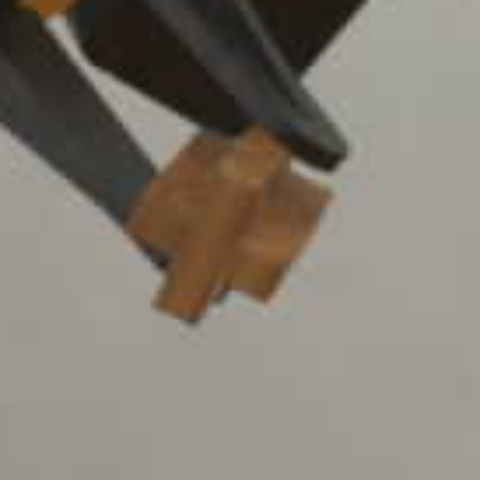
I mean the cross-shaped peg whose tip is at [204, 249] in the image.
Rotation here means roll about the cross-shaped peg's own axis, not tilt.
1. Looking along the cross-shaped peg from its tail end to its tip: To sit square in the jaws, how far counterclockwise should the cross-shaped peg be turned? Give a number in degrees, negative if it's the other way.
15
